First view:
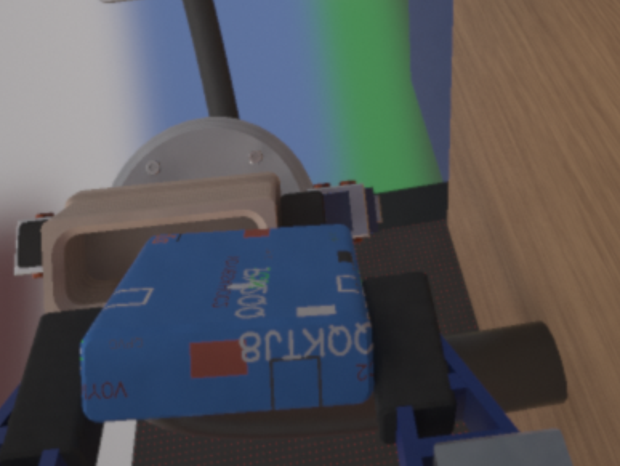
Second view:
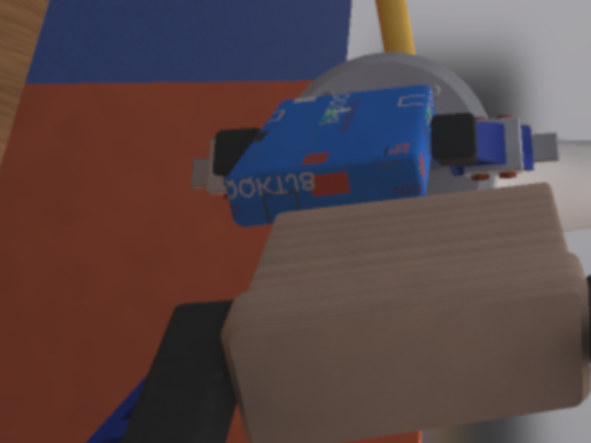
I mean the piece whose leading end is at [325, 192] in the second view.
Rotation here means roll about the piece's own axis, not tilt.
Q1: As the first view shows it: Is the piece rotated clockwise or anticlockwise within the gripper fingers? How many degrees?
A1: clockwise, 3 degrees
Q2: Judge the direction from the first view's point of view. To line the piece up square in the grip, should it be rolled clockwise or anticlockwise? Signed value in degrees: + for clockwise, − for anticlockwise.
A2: -3
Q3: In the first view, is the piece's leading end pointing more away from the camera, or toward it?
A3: away
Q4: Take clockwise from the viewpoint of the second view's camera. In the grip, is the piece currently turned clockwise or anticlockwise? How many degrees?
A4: anticlockwise, 3 degrees
